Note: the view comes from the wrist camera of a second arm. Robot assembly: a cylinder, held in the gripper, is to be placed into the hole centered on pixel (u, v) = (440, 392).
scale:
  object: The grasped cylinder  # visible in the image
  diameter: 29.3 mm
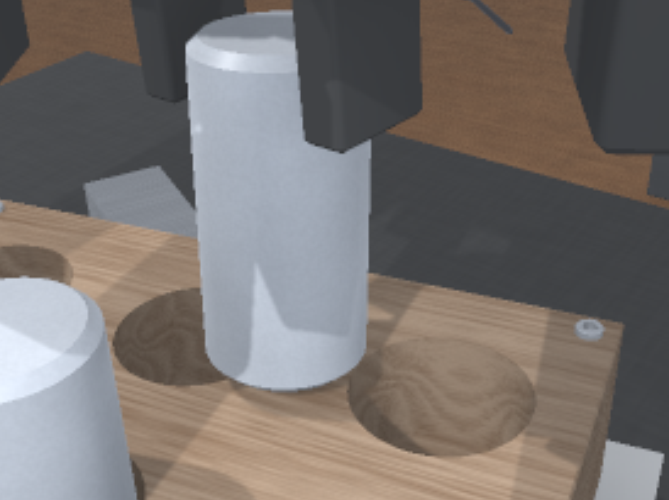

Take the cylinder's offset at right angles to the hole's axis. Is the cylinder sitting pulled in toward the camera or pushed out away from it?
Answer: Pushed out away from the camera, 8.6 mm.
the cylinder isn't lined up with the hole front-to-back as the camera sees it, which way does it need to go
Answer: forward, toward the camera
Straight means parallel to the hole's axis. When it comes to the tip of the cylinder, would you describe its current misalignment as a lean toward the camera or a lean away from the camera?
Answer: Toward
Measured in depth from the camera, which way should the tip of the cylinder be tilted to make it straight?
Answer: Away from the camera
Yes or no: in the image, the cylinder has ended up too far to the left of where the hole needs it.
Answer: Yes
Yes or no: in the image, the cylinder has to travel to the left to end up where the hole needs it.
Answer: No
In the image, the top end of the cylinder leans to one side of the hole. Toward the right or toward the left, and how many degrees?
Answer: Toward the right, 1.8°
